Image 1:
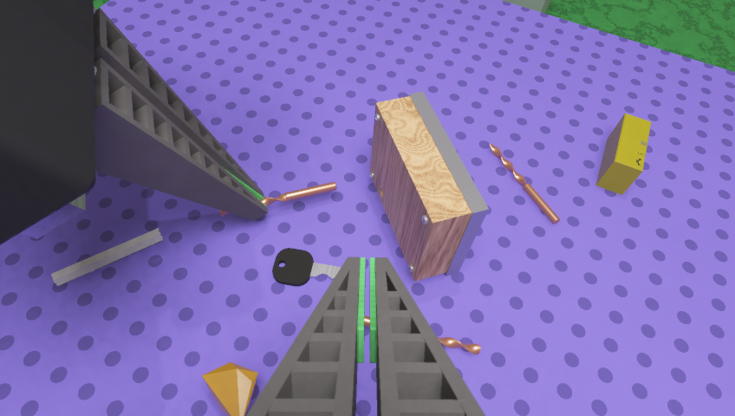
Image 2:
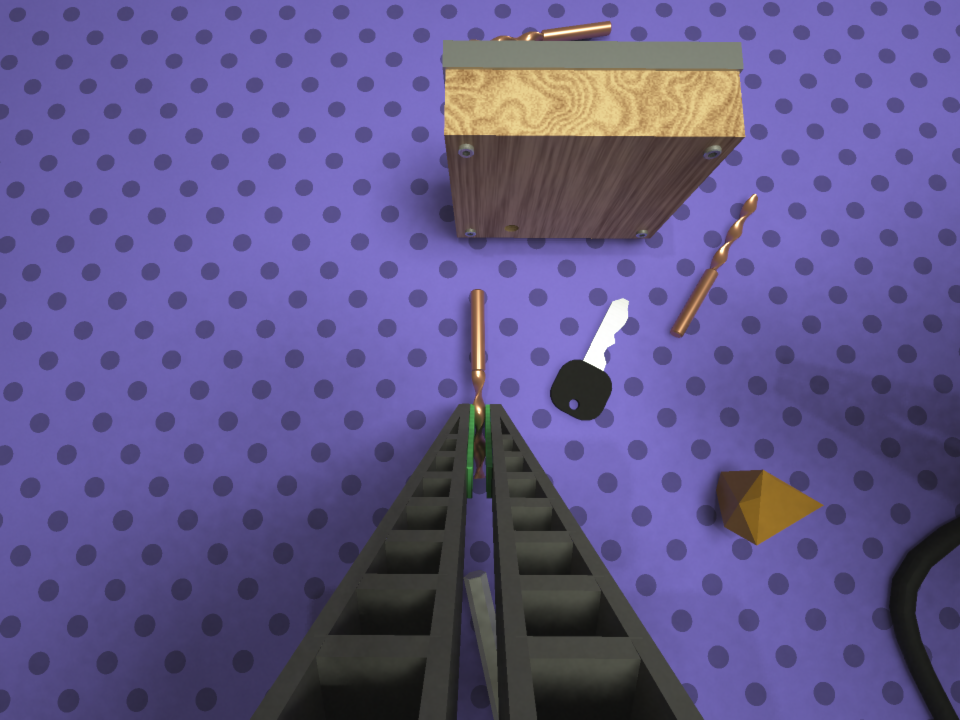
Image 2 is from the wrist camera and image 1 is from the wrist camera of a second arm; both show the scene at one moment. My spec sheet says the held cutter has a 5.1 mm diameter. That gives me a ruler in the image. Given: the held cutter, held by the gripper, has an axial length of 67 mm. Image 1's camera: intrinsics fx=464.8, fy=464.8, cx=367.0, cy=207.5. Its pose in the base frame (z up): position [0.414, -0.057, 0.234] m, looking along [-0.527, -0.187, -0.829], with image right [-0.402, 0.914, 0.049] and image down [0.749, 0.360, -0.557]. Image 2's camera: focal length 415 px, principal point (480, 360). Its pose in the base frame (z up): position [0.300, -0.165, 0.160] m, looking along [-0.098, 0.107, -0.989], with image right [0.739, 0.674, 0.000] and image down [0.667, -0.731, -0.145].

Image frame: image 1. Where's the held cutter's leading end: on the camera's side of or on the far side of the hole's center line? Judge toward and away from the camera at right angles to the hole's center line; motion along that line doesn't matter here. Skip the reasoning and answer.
far side
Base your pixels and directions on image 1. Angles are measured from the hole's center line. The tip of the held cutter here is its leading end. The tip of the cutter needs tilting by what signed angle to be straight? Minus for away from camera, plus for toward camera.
+2°
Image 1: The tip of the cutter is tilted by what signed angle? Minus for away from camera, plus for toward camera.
-2°
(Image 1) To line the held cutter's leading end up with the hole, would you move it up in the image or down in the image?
down
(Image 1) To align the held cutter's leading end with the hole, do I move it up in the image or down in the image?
down
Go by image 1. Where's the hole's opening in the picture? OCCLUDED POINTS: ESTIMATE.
(381, 192)
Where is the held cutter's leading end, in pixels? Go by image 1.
(335, 185)
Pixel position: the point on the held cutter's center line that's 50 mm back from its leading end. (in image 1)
(251, 205)
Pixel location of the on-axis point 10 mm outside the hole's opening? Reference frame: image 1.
(365, 196)
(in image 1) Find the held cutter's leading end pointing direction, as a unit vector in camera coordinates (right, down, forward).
[0.94, -0.23, 0.25]
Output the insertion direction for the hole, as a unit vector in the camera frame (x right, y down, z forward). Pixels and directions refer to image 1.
[0.95, -0.23, 0.21]
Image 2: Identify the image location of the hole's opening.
(511, 228)
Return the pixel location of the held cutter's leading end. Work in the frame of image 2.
(477, 290)
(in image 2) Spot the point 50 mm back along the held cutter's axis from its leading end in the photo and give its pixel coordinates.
(479, 426)
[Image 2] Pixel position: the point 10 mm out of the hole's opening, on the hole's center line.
(511, 253)
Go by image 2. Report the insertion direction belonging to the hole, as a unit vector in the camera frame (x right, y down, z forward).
[0.01, -0.99, 0.15]
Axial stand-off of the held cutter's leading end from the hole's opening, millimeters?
24.5 mm
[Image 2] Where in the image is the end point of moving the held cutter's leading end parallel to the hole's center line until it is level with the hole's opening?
(477, 228)
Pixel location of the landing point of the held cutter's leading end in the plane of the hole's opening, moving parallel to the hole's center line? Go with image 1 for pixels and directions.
(374, 176)
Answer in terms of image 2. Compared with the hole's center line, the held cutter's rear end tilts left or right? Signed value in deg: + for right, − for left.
1
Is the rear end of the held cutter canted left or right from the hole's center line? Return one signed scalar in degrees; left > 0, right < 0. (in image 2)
-1
